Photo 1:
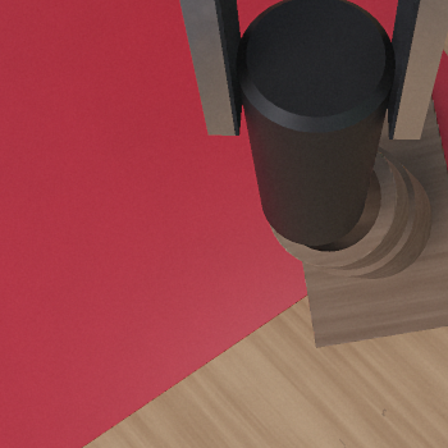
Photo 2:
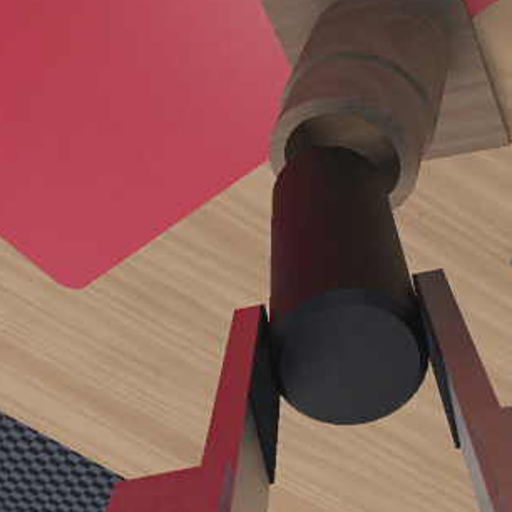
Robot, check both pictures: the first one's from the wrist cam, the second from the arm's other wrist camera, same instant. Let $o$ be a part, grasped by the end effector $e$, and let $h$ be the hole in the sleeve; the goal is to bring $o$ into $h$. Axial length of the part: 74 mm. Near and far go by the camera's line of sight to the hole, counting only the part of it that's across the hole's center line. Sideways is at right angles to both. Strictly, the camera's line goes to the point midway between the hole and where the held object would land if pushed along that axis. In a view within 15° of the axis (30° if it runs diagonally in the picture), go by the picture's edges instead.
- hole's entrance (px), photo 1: [329, 198]
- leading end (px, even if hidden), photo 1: [313, 197]
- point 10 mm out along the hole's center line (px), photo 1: [319, 193]
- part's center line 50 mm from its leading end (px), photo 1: [314, 115]
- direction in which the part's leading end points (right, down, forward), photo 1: [-0.02, 0.36, 0.93]
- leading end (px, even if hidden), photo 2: [328, 195]
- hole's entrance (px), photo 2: [341, 162]
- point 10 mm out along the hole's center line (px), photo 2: [333, 185]
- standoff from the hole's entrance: 12.3 mm
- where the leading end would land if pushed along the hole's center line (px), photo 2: [338, 166]
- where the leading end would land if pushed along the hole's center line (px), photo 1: [325, 203]

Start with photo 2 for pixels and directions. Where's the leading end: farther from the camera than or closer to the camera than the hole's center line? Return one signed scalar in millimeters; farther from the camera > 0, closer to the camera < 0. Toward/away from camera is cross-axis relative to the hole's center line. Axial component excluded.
1.7

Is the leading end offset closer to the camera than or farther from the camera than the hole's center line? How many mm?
farther, 1.7 mm

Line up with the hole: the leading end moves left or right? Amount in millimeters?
right, 0.3 mm

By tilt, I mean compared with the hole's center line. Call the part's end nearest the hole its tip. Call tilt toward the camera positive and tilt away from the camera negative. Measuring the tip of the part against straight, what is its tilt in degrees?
-19°

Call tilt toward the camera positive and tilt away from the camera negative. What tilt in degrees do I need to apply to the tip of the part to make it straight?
+19°

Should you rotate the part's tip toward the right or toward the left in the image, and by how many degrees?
Toward the right, 10°

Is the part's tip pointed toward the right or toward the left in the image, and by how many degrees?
Toward the left, 10°
